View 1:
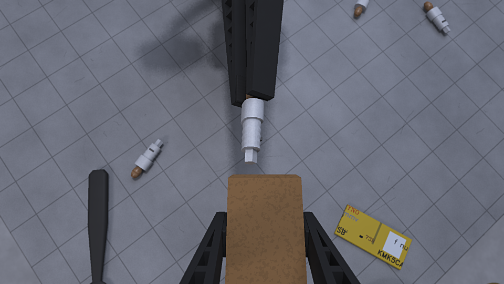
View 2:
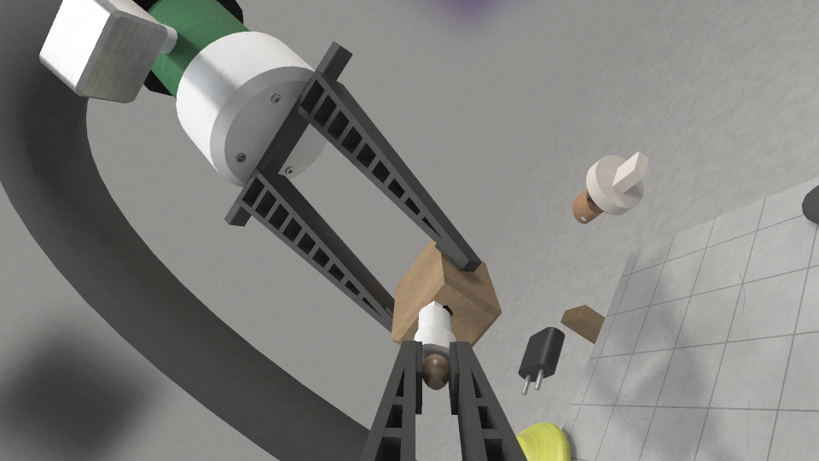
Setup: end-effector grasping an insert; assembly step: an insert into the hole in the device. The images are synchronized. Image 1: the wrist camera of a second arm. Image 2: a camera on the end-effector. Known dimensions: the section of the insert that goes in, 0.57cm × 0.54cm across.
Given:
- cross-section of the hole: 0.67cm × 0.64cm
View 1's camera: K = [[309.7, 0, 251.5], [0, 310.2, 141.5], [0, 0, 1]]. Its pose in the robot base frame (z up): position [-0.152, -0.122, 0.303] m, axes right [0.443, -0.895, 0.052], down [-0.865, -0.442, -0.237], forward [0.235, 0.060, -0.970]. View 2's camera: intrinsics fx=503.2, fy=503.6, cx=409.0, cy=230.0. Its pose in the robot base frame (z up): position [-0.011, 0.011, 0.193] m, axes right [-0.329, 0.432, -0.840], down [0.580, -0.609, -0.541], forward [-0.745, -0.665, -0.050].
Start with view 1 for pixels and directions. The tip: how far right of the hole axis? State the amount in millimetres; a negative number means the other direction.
-2

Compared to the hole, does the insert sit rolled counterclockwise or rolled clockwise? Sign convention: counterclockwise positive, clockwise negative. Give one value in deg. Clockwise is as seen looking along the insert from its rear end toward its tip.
+19

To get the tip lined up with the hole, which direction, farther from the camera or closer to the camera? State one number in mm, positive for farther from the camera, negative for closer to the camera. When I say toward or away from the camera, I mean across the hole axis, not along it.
+6
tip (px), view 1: (250, 162)
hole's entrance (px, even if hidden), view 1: (254, 177)
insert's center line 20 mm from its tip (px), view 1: (251, 122)
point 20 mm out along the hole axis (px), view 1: (254, 137)
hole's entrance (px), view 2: (443, 313)
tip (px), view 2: (434, 308)
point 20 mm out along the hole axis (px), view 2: (446, 342)
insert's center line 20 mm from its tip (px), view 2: (435, 340)
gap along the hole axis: 6 mm
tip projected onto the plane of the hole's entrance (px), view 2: (433, 300)
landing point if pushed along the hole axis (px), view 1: (250, 174)
